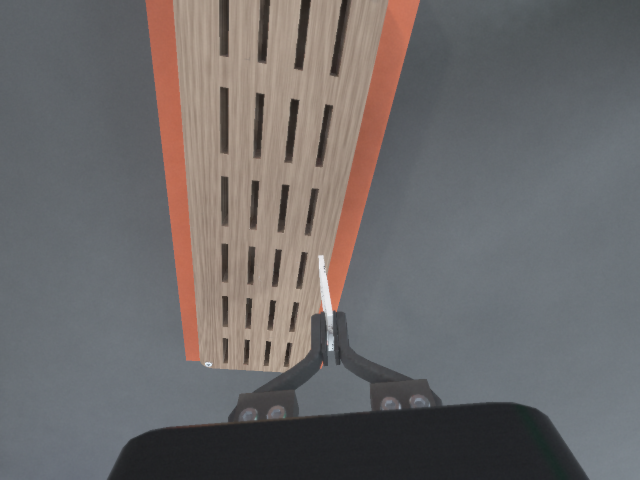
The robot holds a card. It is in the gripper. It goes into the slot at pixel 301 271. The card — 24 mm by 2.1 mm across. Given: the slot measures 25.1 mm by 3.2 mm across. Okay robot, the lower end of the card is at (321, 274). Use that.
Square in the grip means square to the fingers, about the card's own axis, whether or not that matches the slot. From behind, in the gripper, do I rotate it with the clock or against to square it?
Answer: against
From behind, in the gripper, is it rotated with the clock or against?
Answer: with
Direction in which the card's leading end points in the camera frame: [-0.10, -0.64, 0.76]
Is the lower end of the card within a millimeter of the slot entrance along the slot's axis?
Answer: No
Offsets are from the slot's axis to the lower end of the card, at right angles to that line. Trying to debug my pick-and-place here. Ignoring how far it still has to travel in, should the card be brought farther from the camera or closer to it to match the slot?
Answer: Farther
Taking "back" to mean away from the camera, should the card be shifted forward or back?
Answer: back
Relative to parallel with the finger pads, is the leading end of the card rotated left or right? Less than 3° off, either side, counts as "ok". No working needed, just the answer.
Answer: Left
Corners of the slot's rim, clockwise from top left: (301, 252), (307, 252), (301, 289), (295, 289)
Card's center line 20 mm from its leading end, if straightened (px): (324, 305)
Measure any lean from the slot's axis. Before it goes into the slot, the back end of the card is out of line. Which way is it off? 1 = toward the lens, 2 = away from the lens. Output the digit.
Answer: 2
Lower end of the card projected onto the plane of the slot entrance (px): (320, 253)
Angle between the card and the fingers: 11°
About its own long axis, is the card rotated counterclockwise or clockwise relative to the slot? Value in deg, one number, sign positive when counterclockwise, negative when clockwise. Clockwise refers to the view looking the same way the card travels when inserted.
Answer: 12
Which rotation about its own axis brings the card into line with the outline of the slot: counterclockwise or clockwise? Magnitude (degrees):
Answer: 12° clockwise
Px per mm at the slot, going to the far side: 1.5
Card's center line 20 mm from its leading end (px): (326, 308)
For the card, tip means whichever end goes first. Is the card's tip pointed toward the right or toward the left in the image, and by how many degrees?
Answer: Toward the left, 3°
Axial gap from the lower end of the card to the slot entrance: 16.8 mm
